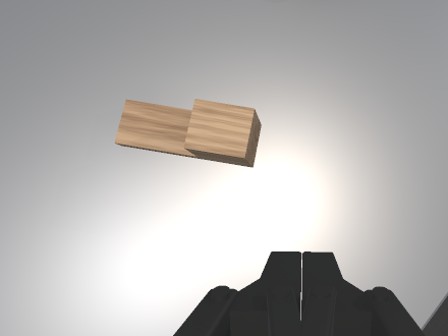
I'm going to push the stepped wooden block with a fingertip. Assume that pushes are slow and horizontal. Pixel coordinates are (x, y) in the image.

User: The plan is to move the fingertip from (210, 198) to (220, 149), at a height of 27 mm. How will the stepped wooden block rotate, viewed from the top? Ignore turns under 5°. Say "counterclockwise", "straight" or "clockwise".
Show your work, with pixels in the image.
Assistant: In the image, it goes mostly up.
The center of mass is at (208, 133). Projected to the push's height, it's at (204, 130).
The push's line passes right of the center of mass.
Pushing up, right of the center of mass, turns it counterclockwise.
Answer: counterclockwise
